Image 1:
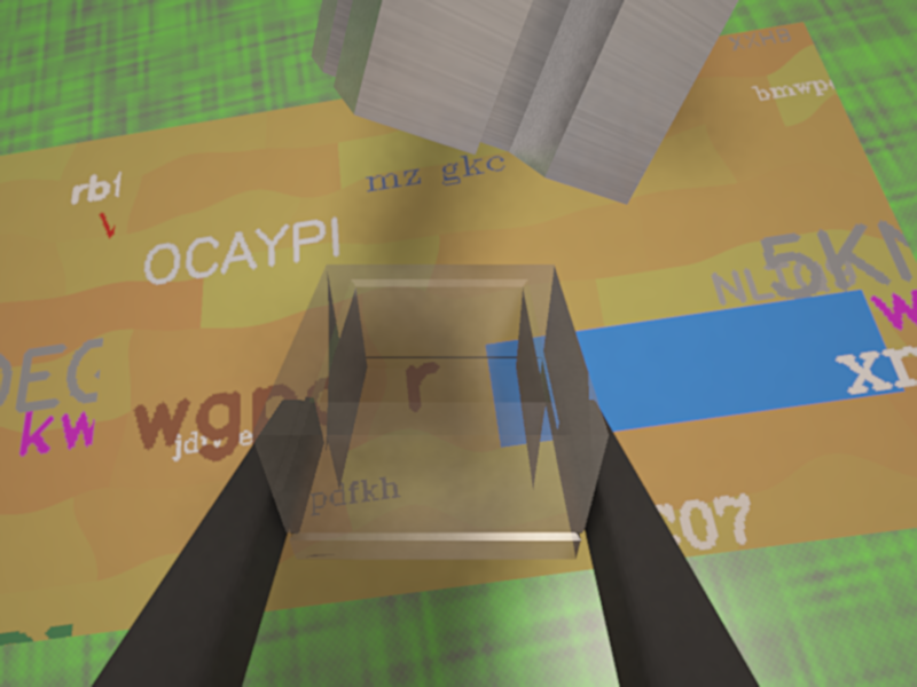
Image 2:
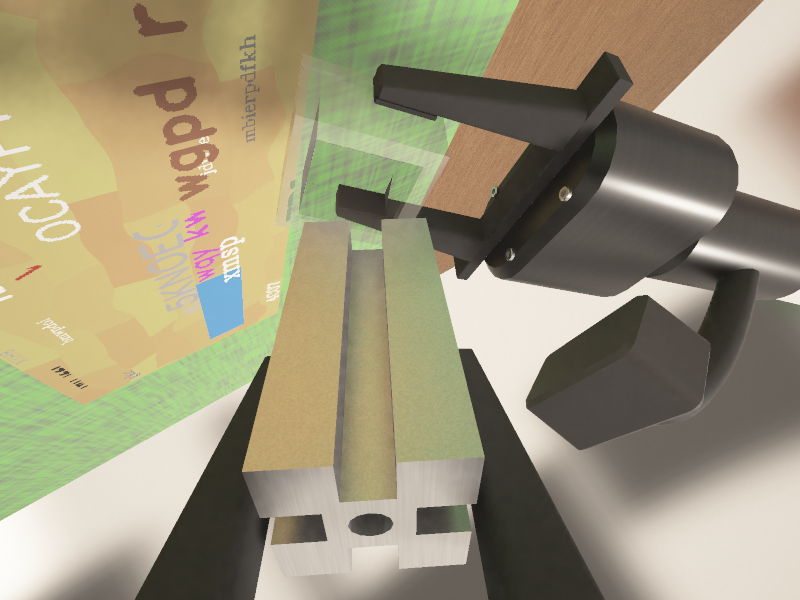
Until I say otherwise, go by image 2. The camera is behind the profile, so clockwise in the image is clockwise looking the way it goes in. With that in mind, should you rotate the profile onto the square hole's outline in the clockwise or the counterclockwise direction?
Rotate it in the clockwise direction.
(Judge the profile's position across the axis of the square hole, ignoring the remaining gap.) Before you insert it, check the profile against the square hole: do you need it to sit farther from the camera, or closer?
Farther
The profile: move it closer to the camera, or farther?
Farther
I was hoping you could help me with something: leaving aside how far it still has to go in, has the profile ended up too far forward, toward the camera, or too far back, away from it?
forward
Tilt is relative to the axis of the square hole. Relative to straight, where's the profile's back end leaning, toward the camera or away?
It's leaning toward the camera.
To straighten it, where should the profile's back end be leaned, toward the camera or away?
It should be leaned away from the camera.
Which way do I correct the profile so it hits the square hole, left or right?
left
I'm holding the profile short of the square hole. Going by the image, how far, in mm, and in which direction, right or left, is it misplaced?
3.6 mm, right
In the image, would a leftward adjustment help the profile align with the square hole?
Yes
